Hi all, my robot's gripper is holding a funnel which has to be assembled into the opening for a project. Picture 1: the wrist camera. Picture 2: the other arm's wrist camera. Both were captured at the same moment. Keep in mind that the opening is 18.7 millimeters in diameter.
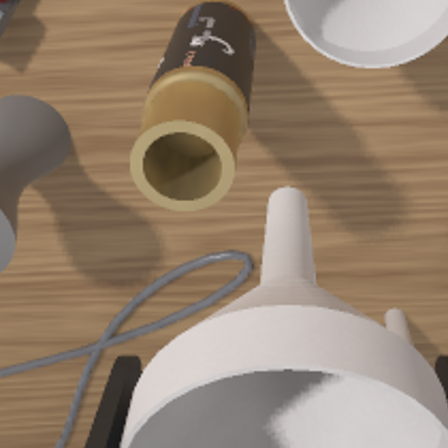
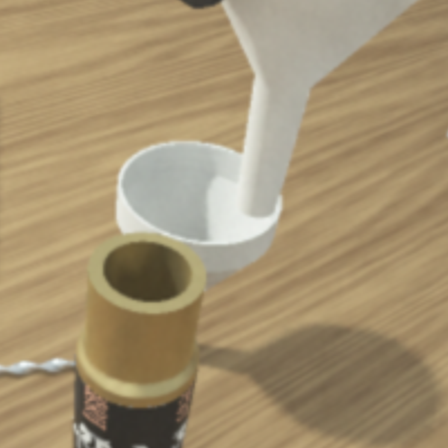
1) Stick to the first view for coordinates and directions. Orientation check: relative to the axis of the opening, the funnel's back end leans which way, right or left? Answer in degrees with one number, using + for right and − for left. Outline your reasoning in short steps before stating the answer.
Leading end at (287, 203)
50 mm back along its center line: (288, 383)
If it were straight, that would be at (290, 384)
The difference has a component of 1.6 px left
At about 6.4 px/mm, that's 1.6 / 6.4 = 0.2 mm
Its back end leans asin(0.2 / 50) = 0° that way
Answer: 0

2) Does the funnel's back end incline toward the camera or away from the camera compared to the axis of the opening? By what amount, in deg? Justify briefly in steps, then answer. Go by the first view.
If it were straight, the funnel would be seen about 34° from end-on
It's seen about 34° from end-on
Its back end leans 34 - 34 = 0°
Answer: 0°
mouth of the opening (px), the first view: (182, 167)
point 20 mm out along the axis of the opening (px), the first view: (169, 216)
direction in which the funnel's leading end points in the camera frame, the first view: [0.01, -0.43, 0.90]
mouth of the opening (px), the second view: (147, 270)
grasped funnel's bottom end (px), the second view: (255, 205)
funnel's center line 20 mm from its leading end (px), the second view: (273, 125)
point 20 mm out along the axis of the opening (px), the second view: (156, 194)
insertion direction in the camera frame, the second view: [-0.17, 0.67, 0.72]
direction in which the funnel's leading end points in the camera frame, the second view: [-0.17, 0.67, 0.72]
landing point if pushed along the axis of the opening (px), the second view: (247, 243)
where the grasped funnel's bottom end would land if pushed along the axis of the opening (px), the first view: (287, 178)

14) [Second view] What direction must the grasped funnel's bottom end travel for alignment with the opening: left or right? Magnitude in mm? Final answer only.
20.1 mm left

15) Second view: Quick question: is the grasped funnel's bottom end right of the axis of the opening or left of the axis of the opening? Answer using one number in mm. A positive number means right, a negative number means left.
20.1
